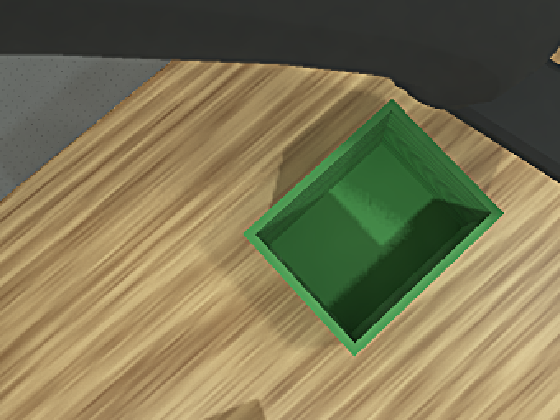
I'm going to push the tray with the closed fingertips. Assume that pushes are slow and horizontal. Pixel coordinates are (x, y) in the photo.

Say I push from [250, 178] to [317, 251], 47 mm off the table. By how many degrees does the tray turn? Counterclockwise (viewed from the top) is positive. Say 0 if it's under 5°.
31
